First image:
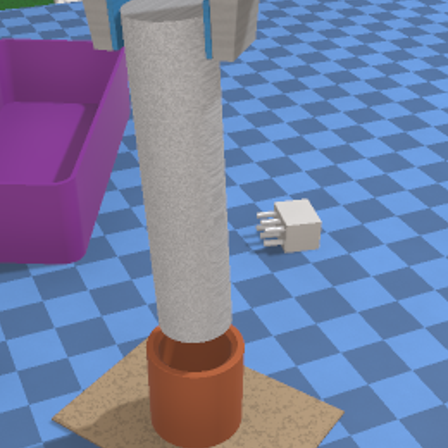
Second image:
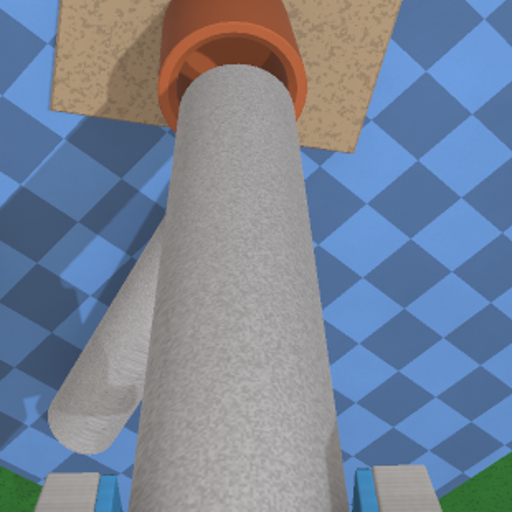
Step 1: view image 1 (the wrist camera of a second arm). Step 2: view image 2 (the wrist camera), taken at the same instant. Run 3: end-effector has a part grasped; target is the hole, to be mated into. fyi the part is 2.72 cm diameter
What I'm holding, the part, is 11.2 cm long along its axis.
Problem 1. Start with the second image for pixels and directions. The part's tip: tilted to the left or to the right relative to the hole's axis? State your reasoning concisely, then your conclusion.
Tip at (236, 115)
50 mm back along its center line: (237, 256)
If it were straight, that would be at (252, 251)
The difference has a component of 15.4 px to the left
At about 5.61 px/mm, that's 15.4 / 5.61 = 2.7 mm
Its tail end leans asin(2.7 / 50) = 3° that way, so its tip points to the right
Answer: Right

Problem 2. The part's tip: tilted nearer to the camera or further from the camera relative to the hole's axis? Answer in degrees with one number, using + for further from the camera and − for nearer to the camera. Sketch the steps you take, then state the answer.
If it were straight, the part would be seen about 29° from end-on
It's seen about 30° from end-on
Its tail end leans 30 - 29 = 1° further from the camera, so its tip points nearer to the camera
Answer: -1
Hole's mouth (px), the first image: (195, 343)
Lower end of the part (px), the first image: (195, 319)
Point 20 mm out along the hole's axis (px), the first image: (194, 301)
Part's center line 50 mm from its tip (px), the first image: (185, 200)
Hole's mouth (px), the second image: (232, 92)
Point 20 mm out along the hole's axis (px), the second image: (237, 132)
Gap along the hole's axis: 12.0 mm
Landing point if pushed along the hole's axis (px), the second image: (234, 92)
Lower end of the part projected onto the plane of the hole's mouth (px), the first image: (195, 344)

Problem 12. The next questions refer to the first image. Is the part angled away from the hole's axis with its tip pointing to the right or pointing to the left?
Right
